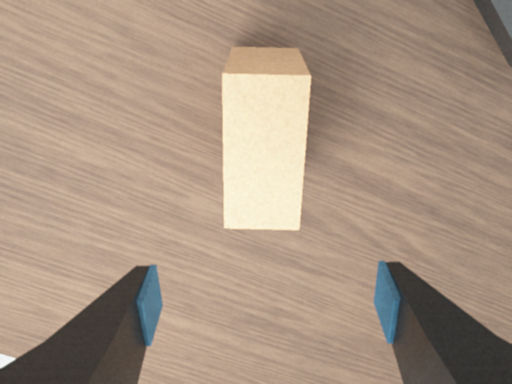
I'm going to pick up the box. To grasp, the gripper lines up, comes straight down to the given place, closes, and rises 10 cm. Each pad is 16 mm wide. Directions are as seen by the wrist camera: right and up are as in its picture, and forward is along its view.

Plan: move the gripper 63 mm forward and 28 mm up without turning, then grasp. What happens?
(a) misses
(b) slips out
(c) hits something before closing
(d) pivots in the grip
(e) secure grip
a

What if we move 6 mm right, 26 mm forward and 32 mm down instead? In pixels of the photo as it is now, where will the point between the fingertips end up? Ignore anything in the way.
[282, 357]

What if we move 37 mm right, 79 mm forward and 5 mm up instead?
[340, 239]

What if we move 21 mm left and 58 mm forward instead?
[214, 255]

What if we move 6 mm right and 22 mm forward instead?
[282, 270]

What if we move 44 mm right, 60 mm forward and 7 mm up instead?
[365, 237]

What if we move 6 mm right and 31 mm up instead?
[288, 178]

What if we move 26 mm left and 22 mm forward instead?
[192, 270]
